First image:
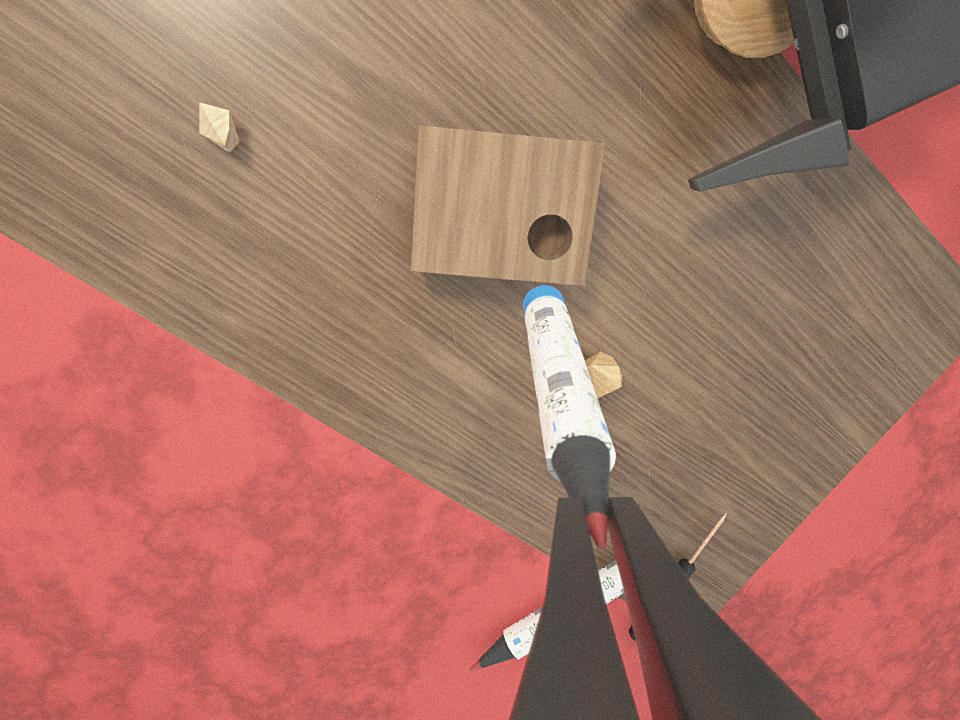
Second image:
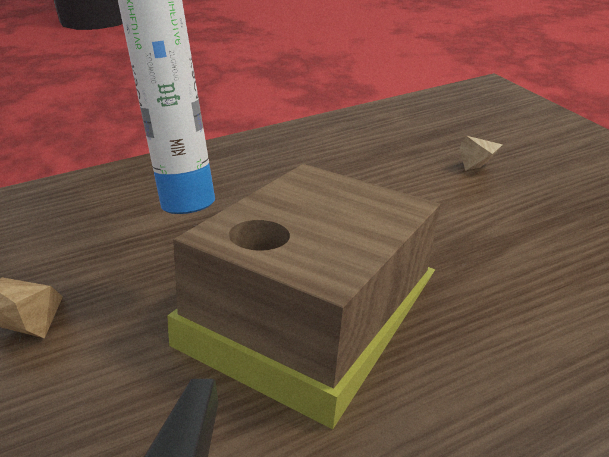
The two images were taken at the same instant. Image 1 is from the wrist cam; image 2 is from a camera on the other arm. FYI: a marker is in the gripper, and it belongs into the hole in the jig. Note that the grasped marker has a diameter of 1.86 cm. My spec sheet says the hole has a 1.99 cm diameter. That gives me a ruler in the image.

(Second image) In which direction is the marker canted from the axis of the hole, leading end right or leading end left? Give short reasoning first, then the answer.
Leading end at [188, 205]
50 mm back along its center line: [160, 55]
If it were straight, that would be at [182, 57]
The difference has a component of 23.3 px left
At about 3.34 px/mm, that's 23.3 / 3.34 = 7.0 mm
Its rear end leans asin(7.0 / 50) = 8° that way, so its leading end points right
Answer: right

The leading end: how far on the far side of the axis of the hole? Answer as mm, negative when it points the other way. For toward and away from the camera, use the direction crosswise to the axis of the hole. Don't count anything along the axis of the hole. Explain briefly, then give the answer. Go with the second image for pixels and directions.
Leading end at [188, 205], hole at [259, 234]
Gap along the axis ≈ 1.7 mm
Pushed straight in, it lands at [188, 209]
Its miss has a component of 25.7 px away from the camera
Scale that way ≈ 1.43 px/mm
Offset = 25.7 / 1.43 = 18.0 mm
Answer: 18.0

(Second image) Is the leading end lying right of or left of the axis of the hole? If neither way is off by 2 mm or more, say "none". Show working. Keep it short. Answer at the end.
Leading end at [188, 205], hole at [259, 234]
Gap along the axis ≈ 1.7 mm
Pushed straight in, it lands at [188, 209]
Its miss has a component of 70.1 px left
Scale that way ≈ 3.01 px/mm
Offset = 70.1 / 3.01 = 23.3 mm
Answer: left

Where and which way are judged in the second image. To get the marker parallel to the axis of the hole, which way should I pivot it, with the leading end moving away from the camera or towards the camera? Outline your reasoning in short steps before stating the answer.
If it were straight, the marker would be seen about 63° from end-on
It's seen about 71° from end-on
Its rear end leans 71 - 63 = 8° away from the camera, so its leading end points towards the camera
Answer: away
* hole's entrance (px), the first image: [550, 237]
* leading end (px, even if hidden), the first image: [543, 304]
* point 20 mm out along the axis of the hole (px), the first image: [556, 241]
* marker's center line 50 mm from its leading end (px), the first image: [555, 354]
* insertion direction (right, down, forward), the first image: [-0.01, -0.29, 0.96]
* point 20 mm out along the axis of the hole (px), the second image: [260, 178]
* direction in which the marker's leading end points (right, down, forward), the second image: [0.09, 0.91, 0.39]
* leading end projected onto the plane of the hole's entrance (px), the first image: [542, 303]

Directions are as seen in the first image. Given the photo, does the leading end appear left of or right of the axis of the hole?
left
